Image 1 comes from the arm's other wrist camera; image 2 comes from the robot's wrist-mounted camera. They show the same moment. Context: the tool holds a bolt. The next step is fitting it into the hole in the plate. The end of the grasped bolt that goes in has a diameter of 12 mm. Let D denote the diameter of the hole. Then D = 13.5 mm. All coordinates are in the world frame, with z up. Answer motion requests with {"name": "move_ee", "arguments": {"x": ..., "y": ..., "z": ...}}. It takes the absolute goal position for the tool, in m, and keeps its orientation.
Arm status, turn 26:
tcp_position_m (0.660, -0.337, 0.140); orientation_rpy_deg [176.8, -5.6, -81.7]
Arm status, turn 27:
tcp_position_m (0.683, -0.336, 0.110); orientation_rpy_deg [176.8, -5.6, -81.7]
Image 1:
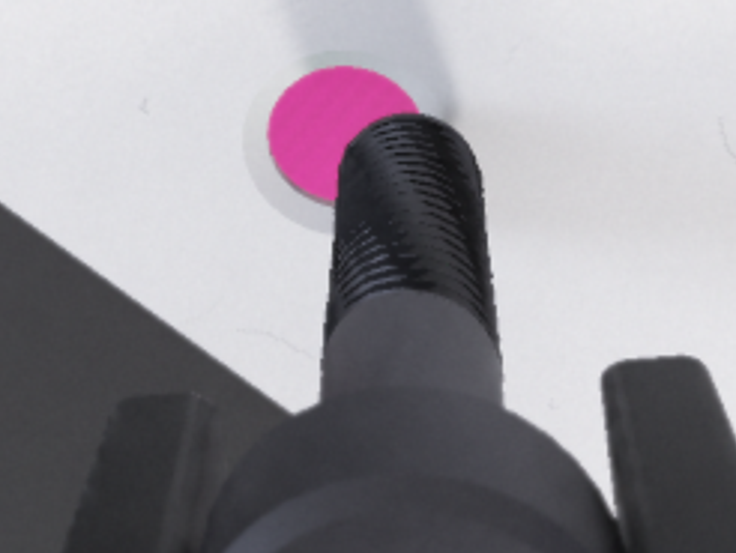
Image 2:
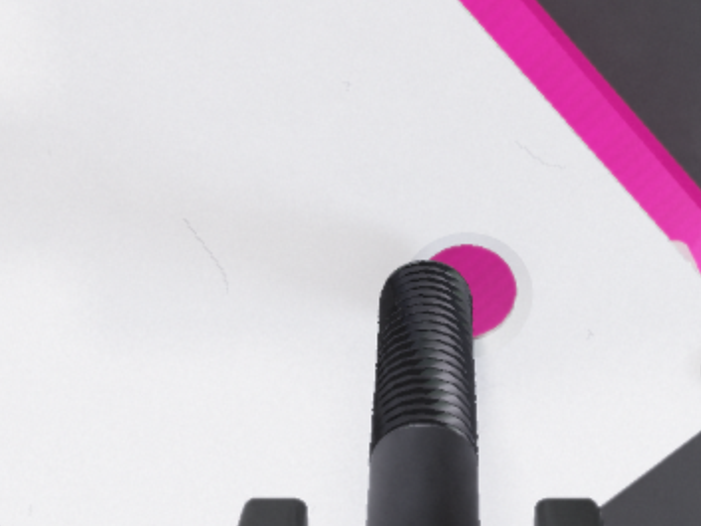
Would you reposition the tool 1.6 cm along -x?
{"name": "move_ee", "arguments": {"x": 0.667, "y": -0.336, "z": 0.110}}
